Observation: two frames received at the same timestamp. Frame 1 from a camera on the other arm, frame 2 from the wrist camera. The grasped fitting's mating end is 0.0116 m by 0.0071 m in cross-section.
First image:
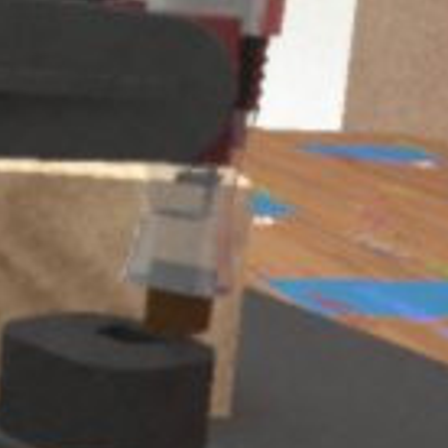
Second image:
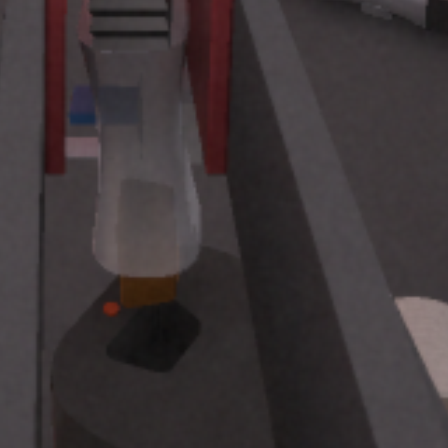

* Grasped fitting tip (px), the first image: (171, 328)
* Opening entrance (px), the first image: (127, 335)
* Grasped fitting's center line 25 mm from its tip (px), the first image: (192, 181)
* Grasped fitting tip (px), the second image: (150, 277)
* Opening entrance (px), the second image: (157, 334)
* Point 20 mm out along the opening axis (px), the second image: (155, 196)
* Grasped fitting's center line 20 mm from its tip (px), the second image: (142, 141)
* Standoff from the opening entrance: 2 mm
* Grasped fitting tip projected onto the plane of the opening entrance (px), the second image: (150, 291)
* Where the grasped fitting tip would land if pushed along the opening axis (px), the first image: (170, 340)
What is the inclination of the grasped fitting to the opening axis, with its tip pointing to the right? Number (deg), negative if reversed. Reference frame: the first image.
-2
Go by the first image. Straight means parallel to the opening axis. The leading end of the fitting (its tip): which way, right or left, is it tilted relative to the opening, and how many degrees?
Left, 2°
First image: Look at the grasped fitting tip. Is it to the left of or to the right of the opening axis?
Right
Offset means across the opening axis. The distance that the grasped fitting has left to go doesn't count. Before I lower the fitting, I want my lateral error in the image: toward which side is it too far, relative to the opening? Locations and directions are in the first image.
The right.
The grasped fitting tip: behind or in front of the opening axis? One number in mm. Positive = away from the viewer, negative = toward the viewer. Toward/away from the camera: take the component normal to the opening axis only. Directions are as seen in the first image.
-1
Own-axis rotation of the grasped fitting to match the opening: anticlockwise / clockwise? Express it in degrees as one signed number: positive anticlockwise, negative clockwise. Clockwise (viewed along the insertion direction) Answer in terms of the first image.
-30
